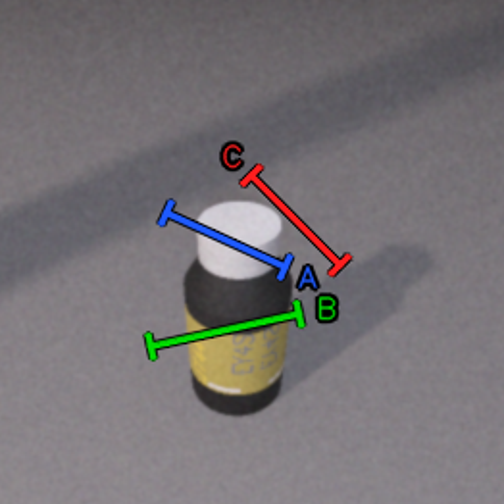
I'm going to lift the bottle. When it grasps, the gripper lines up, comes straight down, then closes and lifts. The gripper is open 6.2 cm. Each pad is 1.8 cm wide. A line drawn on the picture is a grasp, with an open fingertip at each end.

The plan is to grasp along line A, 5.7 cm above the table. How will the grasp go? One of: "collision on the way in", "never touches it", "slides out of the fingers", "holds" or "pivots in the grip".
collision on the way in
